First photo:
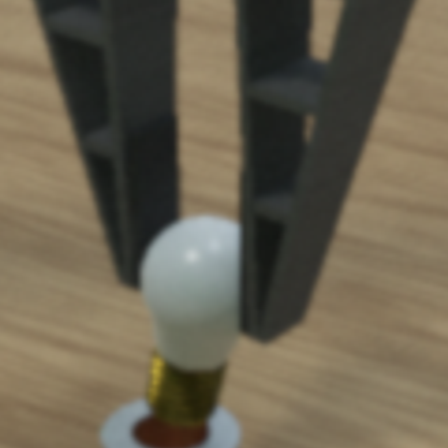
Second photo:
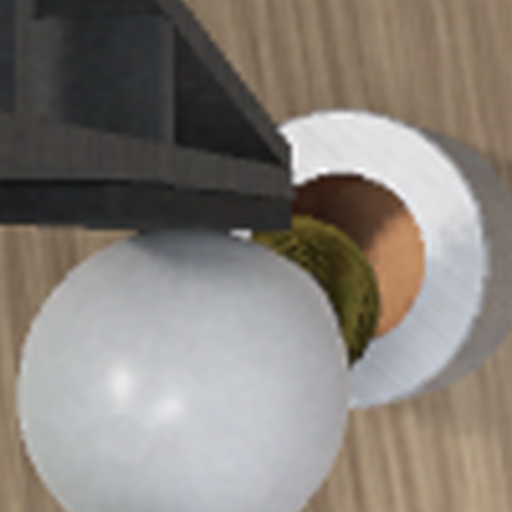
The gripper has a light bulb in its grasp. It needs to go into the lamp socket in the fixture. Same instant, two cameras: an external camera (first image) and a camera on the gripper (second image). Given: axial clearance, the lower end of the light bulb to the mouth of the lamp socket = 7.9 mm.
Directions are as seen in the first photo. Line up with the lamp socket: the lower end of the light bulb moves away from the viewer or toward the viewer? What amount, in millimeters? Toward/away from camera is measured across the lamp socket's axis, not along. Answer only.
Away, 2.8 mm

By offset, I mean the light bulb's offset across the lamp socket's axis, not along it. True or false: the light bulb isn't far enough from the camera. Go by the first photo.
True

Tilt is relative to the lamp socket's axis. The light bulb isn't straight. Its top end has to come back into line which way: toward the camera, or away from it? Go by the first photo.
away

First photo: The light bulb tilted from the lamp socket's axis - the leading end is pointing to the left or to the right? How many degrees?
Left, 8.8°

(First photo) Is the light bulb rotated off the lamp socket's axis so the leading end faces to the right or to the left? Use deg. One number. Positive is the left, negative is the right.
8.8
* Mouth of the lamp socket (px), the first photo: x=171, y=431
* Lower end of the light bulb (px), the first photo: x=181, y=403
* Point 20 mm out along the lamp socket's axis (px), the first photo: x=171, y=339
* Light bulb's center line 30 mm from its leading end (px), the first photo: x=207, y=275
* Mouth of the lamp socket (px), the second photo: x=339, y=259
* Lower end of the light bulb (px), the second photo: x=303, y=298
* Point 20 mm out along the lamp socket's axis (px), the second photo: x=270, y=257
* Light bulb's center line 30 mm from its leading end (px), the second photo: x=179, y=396
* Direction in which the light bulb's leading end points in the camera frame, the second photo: [0.20, -0.21, 0.96]
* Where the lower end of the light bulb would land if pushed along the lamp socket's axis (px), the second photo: x=329, y=297
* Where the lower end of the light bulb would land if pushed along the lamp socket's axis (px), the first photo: x=181, y=439
